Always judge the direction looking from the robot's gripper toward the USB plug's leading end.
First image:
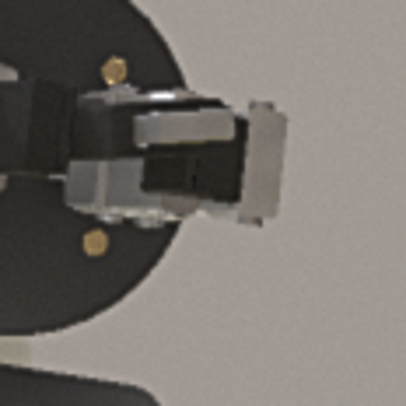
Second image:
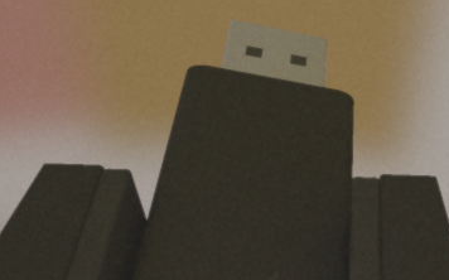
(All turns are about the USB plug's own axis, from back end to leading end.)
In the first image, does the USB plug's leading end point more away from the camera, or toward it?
toward

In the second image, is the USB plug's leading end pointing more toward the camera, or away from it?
away

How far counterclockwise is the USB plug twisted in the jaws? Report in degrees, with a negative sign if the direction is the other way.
-11
